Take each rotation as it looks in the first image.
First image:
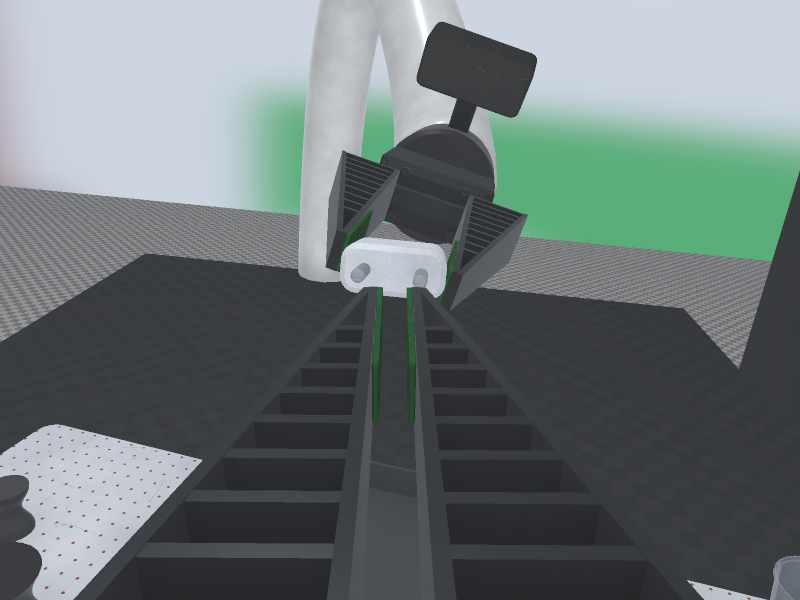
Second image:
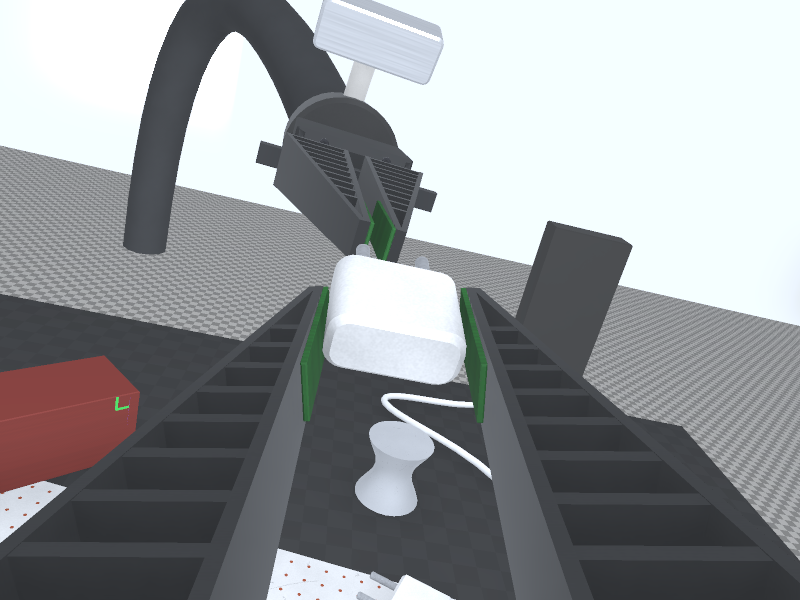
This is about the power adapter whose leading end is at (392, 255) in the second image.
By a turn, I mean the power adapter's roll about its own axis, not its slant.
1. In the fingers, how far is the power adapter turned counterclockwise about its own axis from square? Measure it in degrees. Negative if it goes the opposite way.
13.8
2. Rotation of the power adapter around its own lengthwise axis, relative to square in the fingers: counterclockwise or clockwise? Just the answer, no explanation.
Counterclockwise
